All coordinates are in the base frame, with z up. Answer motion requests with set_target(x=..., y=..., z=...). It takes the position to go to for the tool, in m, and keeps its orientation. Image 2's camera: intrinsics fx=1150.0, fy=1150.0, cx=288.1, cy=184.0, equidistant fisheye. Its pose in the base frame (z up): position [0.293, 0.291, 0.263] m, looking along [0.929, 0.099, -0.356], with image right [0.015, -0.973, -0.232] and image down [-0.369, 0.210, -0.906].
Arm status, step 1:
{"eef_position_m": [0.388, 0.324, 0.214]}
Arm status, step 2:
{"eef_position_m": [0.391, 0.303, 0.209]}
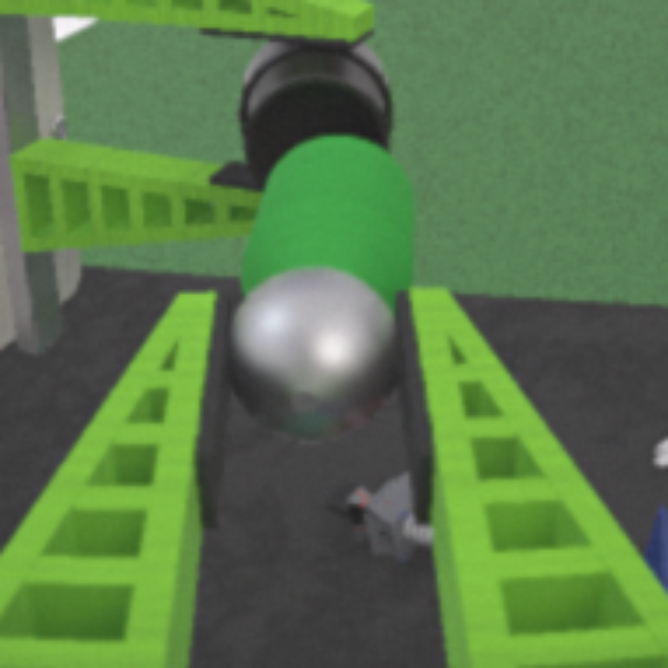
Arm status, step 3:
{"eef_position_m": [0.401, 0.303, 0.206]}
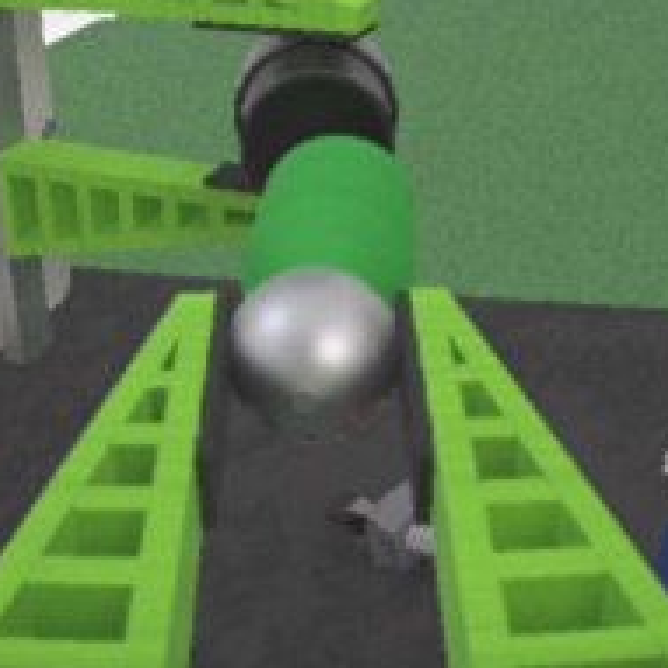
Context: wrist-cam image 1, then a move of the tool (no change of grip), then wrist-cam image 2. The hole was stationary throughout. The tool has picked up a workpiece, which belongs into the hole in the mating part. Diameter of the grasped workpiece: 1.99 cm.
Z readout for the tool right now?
0.206
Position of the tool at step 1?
[0.388, 0.324, 0.214]
